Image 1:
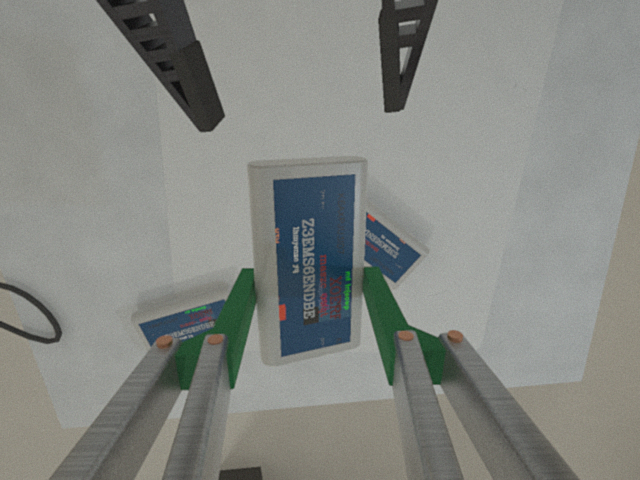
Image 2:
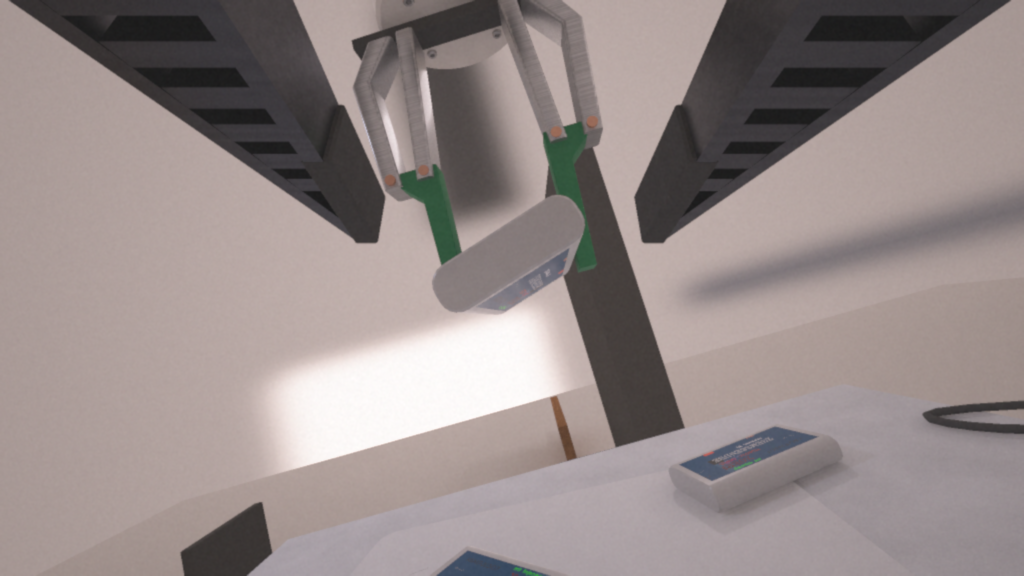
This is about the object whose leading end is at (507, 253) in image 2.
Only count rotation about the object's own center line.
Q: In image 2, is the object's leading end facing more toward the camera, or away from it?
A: toward

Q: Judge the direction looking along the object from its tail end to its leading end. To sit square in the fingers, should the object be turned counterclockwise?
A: yes

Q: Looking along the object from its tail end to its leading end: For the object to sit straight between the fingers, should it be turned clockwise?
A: no
